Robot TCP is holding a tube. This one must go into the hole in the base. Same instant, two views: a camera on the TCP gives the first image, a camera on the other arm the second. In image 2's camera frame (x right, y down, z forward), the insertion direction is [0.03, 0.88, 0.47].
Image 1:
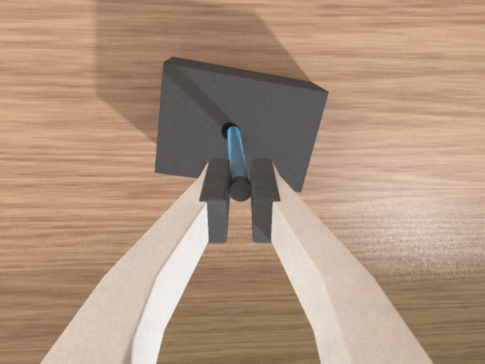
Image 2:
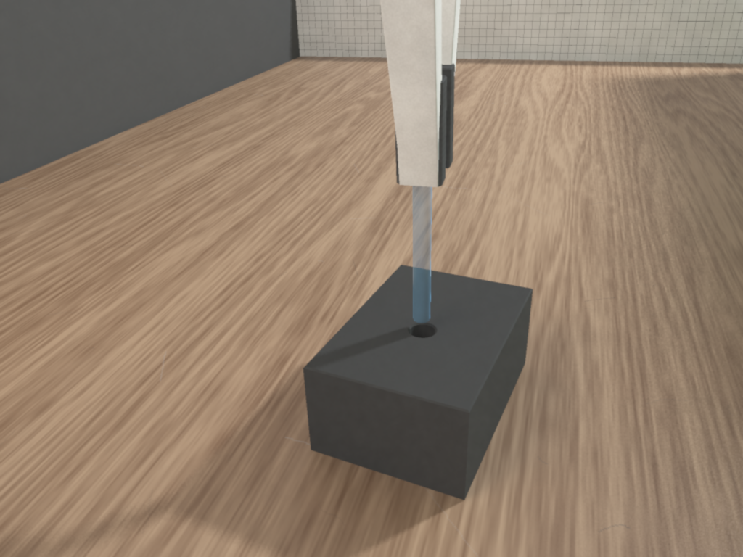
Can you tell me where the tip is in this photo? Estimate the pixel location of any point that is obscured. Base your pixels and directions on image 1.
[233, 132]

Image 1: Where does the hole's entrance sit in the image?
[230, 131]

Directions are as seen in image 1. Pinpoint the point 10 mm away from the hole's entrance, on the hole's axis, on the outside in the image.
[230, 135]

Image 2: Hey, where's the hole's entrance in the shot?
[422, 329]

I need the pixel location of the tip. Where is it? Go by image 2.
[421, 319]

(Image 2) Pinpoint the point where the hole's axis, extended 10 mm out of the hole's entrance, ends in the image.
[422, 311]

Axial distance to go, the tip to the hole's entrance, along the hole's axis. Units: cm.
0.5 cm

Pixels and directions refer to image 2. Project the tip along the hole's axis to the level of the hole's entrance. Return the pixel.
[421, 327]

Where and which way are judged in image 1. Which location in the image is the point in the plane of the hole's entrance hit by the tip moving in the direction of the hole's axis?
[233, 130]

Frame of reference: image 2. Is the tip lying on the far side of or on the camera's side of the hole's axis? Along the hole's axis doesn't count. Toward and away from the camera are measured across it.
Far side

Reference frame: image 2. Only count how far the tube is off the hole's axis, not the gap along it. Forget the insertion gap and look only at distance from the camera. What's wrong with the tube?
Too far from the camera.

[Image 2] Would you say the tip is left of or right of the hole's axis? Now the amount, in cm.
Left, 0.1 cm

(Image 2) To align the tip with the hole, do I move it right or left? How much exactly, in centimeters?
Right, 0.1 cm

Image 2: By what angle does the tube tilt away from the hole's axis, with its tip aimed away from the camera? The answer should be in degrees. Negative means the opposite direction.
0

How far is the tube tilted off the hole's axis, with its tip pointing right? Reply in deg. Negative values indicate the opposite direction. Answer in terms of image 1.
0
